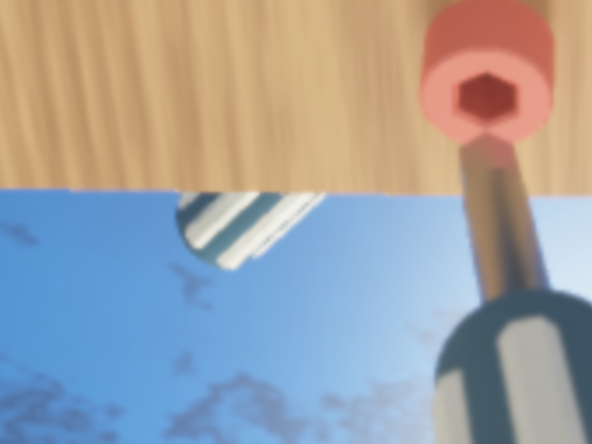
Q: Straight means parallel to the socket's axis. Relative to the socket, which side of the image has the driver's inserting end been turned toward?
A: Left
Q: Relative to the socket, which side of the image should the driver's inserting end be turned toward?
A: Right
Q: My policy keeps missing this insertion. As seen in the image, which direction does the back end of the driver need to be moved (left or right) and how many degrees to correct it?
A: Left, 6 degrees
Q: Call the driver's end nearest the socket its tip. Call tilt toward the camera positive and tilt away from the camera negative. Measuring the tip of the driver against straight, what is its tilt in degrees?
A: -20°
